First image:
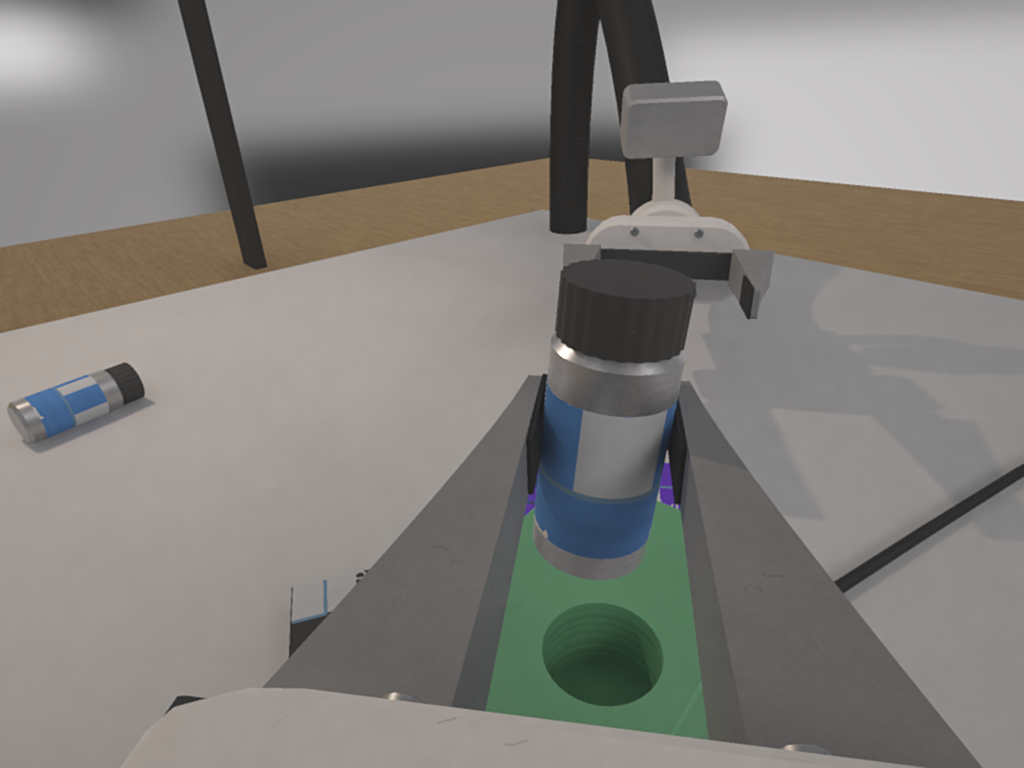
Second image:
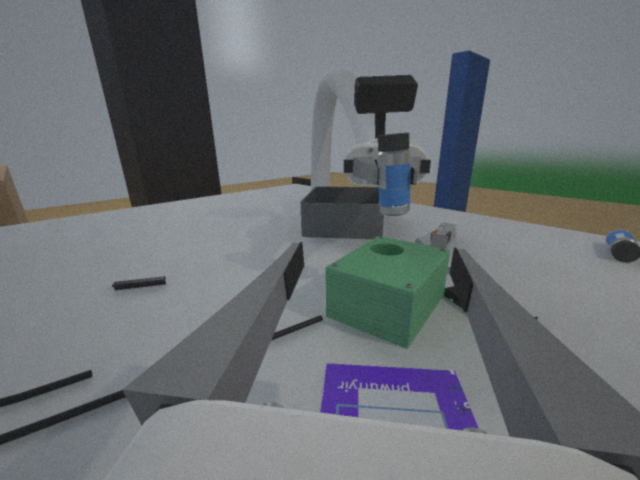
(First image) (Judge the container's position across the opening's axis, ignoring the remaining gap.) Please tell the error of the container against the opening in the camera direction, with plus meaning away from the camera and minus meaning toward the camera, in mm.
+1 mm

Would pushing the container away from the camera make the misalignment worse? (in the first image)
Yes

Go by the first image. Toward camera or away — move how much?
1 mm toward the camera.

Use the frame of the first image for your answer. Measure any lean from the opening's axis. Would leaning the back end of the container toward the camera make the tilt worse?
No

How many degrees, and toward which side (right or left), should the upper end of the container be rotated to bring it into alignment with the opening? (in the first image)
5.3° to the left

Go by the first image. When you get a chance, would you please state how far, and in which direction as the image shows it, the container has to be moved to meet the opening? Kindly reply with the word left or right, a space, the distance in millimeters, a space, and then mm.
right 4 mm

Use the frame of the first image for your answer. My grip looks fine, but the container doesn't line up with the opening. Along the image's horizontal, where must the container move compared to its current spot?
To the right of it.

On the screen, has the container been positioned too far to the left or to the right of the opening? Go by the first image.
It has been positioned too far to the left.
